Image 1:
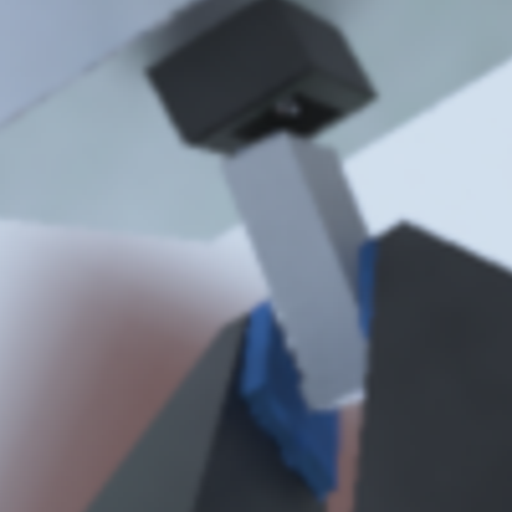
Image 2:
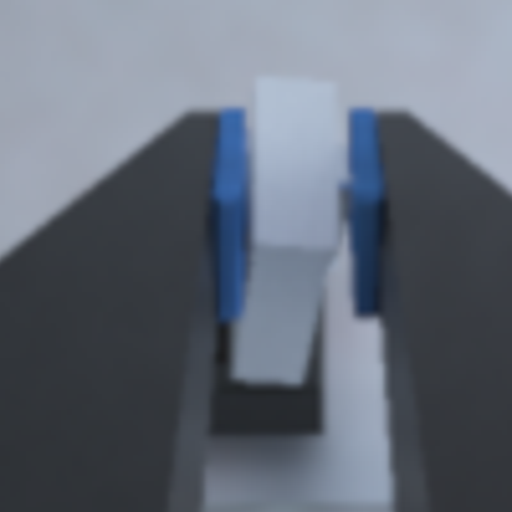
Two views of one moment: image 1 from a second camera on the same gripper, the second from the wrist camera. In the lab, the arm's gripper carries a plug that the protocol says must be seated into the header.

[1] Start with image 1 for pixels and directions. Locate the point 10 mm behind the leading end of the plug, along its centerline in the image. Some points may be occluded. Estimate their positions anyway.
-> (332, 286)

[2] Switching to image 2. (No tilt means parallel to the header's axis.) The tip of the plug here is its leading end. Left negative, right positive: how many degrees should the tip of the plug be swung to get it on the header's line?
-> 7°

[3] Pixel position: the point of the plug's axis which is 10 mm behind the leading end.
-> (283, 229)

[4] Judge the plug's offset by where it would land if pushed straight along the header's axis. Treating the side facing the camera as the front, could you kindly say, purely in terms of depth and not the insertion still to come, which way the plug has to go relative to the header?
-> Toward the back

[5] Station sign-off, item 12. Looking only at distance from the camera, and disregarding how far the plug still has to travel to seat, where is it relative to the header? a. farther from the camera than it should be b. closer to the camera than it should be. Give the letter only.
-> b

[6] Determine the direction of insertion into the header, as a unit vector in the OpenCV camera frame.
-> [0.00, 0.69, 0.72]

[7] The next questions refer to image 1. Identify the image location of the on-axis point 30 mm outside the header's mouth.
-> (495, 494)

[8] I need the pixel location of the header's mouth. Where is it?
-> (289, 123)

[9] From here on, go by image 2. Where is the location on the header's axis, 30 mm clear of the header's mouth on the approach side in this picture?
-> (247, 16)

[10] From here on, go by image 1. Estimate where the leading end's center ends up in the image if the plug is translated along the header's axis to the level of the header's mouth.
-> (262, 125)

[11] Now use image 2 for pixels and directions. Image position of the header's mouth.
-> (255, 287)

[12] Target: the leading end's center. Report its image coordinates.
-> (267, 310)

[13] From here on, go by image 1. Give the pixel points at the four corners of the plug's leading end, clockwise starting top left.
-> (217, 161), (284, 130), (334, 145), (272, 173)

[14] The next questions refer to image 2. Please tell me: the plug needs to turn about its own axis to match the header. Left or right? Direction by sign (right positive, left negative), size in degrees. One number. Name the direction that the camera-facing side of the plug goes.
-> 0

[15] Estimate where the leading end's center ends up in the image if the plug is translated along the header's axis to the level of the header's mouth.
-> (268, 327)

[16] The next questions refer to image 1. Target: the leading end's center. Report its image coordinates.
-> (278, 153)

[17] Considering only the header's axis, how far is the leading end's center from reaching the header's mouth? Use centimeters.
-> 0.23 cm

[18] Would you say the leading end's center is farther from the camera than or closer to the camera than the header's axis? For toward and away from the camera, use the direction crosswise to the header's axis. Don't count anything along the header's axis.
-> closer

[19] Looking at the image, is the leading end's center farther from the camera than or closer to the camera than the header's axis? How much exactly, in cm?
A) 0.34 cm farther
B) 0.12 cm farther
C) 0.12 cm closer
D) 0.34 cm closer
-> D
